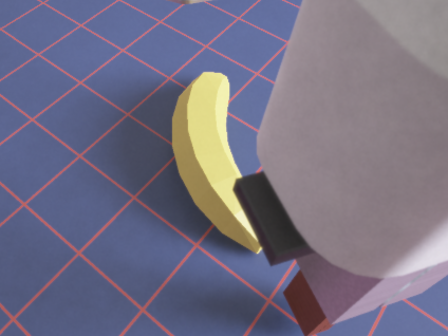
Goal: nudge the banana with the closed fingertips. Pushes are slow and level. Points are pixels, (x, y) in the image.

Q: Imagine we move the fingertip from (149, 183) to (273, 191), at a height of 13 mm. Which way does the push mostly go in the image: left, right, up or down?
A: right

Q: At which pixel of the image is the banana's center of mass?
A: (209, 145)

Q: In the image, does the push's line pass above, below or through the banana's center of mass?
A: Below it

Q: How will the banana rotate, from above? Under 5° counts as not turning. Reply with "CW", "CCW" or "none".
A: CCW
